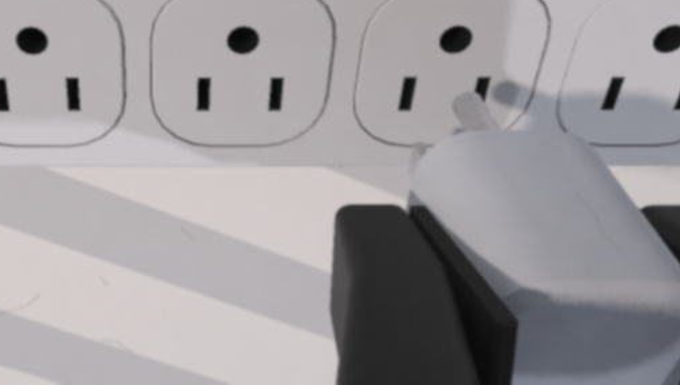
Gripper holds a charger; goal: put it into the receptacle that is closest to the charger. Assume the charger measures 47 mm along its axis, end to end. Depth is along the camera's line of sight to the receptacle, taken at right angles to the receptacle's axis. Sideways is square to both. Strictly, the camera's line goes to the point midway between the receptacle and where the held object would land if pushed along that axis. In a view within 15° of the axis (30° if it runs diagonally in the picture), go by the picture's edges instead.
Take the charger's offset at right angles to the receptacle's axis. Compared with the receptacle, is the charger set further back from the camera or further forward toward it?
Further back
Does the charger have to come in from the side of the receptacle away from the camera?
Yes
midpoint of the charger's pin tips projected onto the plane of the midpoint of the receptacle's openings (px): x=440, y=97
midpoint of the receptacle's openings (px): x=449, y=69
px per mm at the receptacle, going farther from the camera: 4.7
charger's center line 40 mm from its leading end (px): x=560, y=326
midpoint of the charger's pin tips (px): x=458, y=131
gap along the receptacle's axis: 9.9 mm
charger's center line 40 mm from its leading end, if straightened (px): x=562, y=327
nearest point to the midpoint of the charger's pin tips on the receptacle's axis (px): x=468, y=102
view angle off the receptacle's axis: 37°
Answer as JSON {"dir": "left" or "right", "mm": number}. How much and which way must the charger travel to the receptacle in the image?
{"dir": "right", "mm": 3.5}
